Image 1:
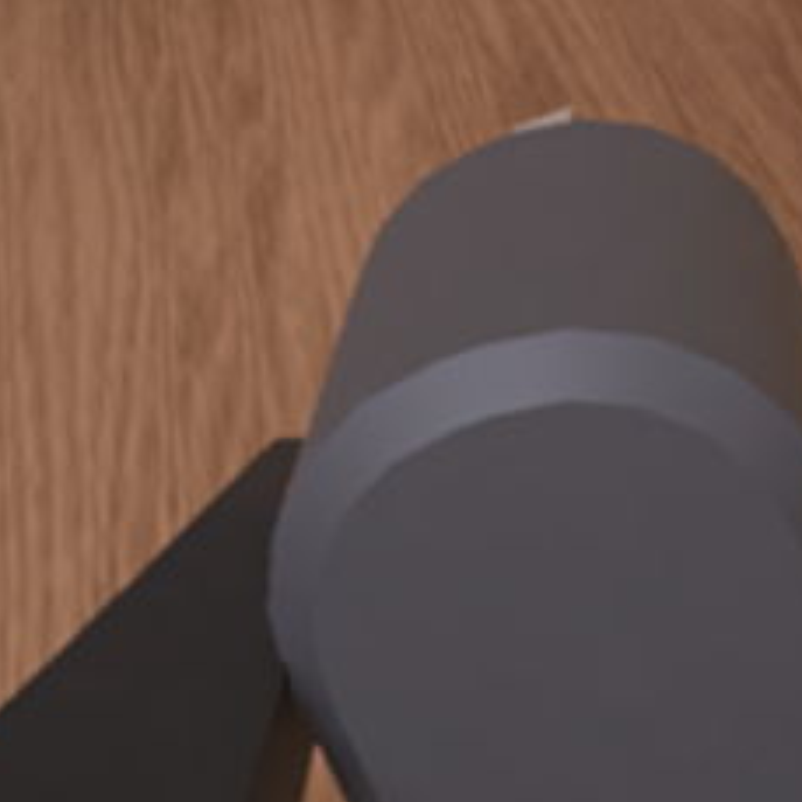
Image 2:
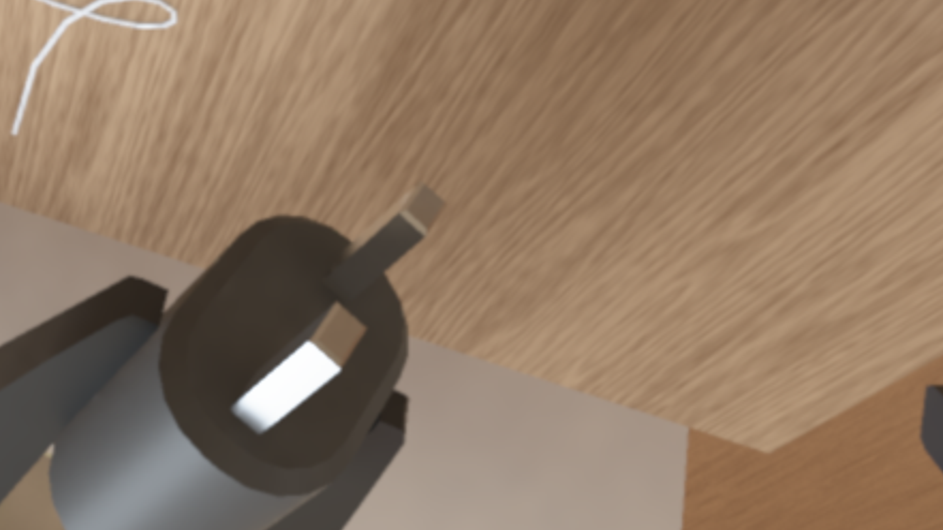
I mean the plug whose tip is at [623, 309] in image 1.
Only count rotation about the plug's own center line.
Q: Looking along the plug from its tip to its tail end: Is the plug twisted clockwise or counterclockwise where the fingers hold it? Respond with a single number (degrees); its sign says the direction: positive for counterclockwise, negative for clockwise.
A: -21
